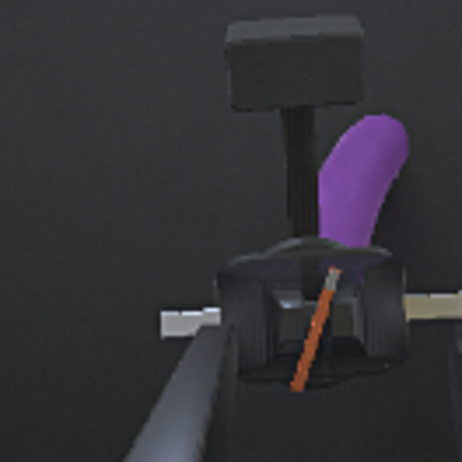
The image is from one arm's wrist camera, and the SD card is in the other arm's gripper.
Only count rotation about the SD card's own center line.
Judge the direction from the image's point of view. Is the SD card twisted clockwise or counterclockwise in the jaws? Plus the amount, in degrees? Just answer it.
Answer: 22° clockwise
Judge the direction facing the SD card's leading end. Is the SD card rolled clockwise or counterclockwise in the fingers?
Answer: Clockwise
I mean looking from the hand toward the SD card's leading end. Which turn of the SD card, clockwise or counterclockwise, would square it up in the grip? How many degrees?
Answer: 22° clockwise
